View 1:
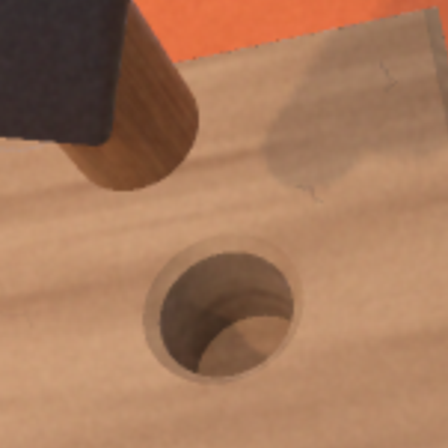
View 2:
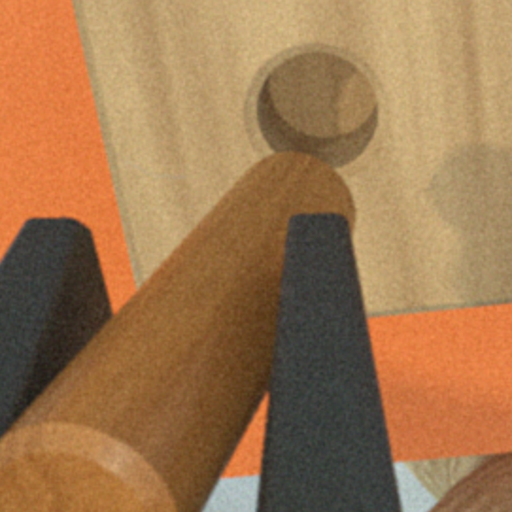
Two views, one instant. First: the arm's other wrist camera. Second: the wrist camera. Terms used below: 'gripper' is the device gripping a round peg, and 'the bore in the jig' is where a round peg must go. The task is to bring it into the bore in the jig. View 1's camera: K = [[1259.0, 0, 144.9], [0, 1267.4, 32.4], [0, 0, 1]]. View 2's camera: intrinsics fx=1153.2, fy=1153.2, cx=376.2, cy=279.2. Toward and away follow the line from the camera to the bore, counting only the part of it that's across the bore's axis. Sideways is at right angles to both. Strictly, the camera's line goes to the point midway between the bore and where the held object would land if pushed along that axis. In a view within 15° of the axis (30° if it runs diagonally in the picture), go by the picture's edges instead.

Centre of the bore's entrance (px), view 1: [221, 305]
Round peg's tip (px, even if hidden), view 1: [138, 134]
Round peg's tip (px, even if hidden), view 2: [297, 208]
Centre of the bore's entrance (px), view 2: [316, 115]
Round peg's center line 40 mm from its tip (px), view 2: [130, 441]
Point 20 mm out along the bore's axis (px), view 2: [302, 174]
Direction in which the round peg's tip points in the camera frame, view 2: [0.17, -0.39, 0.91]
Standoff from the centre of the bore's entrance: 27.6 mm
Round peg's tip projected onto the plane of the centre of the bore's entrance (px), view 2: [317, 121]
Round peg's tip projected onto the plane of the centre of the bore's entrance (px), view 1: [227, 304]
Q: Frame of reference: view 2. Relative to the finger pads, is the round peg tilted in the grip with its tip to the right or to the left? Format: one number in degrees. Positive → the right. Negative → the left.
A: 9
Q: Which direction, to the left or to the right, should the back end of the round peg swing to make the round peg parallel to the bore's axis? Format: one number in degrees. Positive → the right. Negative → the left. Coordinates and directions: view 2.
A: 9
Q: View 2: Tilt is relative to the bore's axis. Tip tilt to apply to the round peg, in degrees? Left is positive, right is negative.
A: +9°
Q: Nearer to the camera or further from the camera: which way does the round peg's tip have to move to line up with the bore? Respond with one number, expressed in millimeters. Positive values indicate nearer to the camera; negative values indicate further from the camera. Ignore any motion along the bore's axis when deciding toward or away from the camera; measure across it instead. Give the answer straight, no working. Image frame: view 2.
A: 0.6
